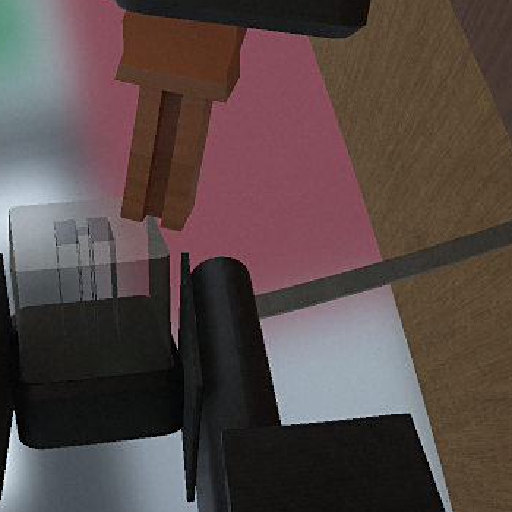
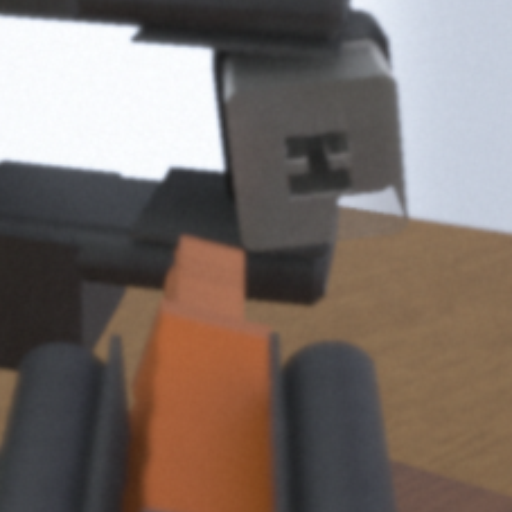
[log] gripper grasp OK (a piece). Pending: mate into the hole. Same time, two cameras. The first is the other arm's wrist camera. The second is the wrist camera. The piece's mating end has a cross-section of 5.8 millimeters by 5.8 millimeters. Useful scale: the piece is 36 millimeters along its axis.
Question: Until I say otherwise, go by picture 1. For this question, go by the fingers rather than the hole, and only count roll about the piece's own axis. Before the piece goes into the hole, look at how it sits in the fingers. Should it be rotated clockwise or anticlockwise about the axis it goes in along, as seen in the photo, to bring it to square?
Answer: It should be rotated anticlockwise.

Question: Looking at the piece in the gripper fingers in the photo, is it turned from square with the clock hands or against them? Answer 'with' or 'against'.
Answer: with

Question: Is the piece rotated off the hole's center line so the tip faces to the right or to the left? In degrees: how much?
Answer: 10 degrees left

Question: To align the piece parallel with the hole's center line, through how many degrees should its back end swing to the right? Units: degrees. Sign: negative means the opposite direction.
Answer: -10

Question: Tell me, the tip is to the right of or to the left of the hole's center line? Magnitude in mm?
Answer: 7.6 mm right

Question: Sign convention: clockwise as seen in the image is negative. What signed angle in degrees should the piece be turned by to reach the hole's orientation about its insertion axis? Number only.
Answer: 24

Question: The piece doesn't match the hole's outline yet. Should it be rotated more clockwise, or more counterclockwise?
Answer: It should be rotated more counterclockwise.

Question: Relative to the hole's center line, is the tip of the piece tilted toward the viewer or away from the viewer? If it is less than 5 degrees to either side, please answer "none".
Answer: none

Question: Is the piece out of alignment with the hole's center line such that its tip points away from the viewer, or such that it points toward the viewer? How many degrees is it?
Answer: 1 degree away

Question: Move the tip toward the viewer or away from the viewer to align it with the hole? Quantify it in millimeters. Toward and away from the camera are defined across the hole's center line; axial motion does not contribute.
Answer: 11.1 mm away

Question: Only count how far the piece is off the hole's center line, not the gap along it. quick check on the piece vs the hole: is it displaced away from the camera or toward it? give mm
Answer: toward the camera, 11.1 mm
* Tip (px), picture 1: [157, 213]
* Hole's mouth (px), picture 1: [83, 230]
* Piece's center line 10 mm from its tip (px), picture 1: [174, 114]
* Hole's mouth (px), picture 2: [319, 164]
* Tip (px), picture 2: [203, 266]
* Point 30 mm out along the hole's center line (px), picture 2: [353, 301]
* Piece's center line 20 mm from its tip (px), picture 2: [198, 408]
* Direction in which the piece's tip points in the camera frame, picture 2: [-0.01, -0.35, 0.94]
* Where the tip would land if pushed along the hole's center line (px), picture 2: [204, 238]
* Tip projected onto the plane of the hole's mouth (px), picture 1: [159, 275]
